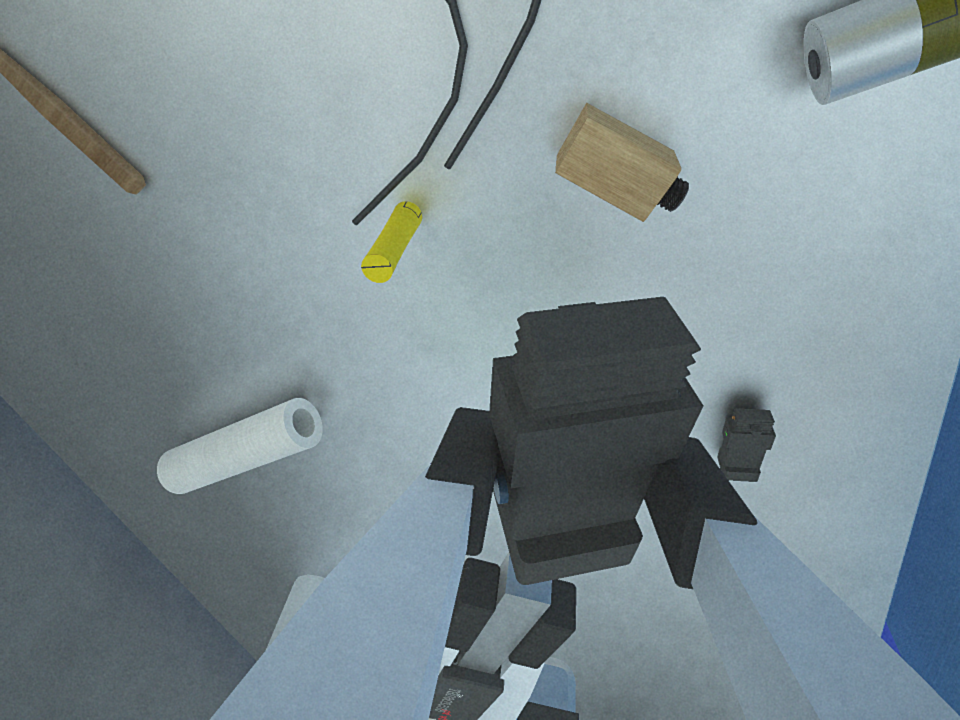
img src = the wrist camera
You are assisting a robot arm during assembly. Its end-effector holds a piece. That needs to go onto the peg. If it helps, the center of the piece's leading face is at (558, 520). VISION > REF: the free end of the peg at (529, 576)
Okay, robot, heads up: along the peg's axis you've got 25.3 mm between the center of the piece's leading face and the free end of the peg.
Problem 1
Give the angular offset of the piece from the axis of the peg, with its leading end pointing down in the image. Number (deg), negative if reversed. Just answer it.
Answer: 0
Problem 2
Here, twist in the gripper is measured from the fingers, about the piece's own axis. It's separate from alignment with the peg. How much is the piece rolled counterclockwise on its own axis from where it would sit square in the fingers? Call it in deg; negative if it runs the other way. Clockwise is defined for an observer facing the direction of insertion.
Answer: +20
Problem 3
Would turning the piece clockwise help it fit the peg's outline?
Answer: Yes.
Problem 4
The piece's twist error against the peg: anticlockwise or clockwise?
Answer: The twist error is anticlockwise.
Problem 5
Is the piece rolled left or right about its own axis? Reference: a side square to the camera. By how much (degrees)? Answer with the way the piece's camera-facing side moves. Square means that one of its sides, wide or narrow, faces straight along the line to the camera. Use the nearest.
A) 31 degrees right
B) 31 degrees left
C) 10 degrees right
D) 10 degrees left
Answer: A
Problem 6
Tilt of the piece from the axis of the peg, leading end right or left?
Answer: Right
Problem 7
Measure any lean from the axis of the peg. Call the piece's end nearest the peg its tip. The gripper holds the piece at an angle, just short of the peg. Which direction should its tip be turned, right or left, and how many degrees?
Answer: Left, 12 degrees
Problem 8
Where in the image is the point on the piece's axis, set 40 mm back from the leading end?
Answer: (595, 378)
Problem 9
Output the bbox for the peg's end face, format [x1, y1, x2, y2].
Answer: [505, 549, 552, 604]
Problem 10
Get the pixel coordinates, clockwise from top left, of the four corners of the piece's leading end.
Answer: (490, 481), (592, 464), (634, 564), (518, 587)
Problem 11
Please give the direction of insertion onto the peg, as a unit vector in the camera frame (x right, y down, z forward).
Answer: [-0.24, 0.69, 0.69]
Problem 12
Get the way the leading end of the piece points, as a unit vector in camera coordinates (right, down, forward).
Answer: [-0.03, 0.71, 0.71]
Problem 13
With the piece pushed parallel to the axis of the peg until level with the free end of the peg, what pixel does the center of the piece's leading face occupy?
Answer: (521, 576)
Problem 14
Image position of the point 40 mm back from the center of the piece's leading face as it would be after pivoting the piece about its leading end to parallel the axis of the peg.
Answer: (651, 383)
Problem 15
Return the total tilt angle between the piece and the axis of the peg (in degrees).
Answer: 12 degrees
